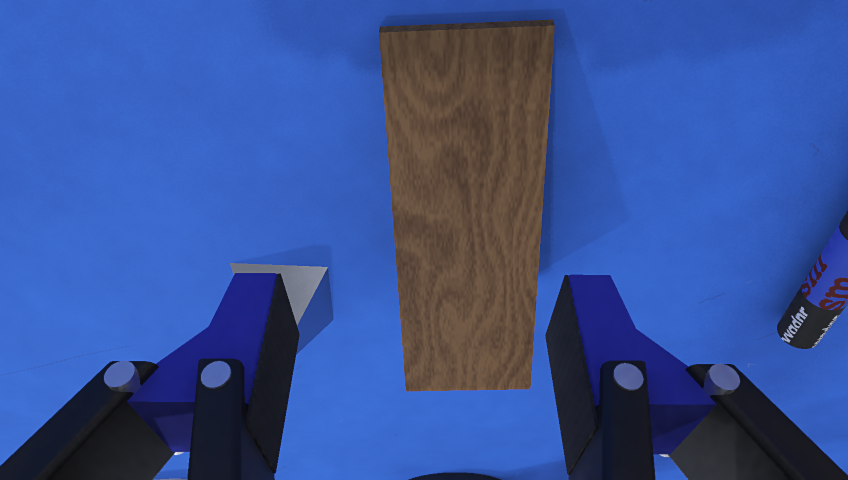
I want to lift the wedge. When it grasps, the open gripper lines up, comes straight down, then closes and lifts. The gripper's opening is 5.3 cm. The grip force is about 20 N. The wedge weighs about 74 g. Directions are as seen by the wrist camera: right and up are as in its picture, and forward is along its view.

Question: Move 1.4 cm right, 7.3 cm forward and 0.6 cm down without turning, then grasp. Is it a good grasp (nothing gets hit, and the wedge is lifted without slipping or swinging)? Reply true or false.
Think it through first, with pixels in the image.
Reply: Open fingertips: (386, 297) and (546, 298)
Their height above the table: 2.8 cm
Way in: clear.
The fingers overlap it by 1.0 cm from their tips.
Width at the pads: 4.4 cm
Once gripped, the pads press on it head-on.
Weight: about 74 g
Center of mass: (465, 253), 0.8 cm horizontally from the middle of where it's gripped
The pads can hold that.
Answer: true

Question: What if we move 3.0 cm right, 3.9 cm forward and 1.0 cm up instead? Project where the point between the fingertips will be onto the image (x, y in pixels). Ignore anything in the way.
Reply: (534, 252)

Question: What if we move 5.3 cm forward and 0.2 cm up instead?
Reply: (423, 277)

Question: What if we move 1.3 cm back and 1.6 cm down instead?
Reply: (422, 406)

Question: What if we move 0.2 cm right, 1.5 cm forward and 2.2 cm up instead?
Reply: (429, 203)
